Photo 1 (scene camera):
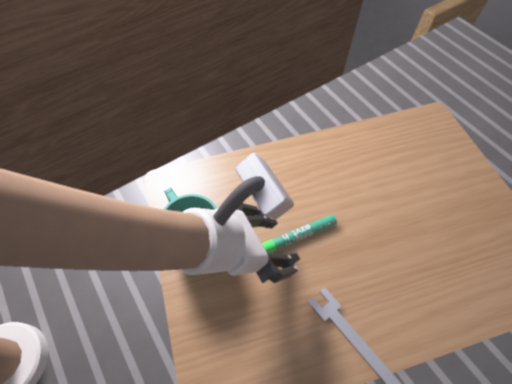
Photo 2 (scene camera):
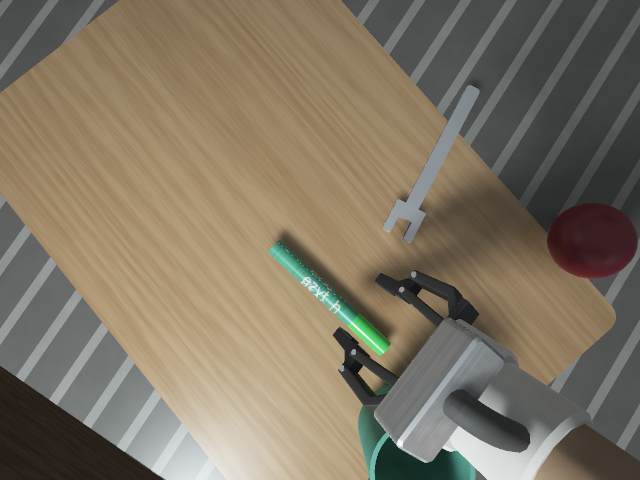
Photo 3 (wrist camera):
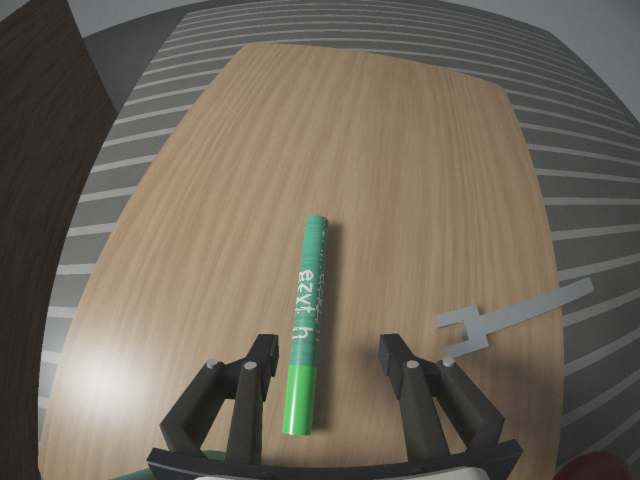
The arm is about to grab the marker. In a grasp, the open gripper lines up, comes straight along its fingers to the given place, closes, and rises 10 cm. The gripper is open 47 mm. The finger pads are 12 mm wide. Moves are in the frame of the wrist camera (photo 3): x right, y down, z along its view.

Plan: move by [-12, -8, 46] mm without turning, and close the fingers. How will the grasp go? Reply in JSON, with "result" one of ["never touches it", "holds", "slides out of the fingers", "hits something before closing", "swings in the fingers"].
{"result": "holds"}

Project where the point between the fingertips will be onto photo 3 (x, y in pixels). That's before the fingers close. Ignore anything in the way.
[307, 308]
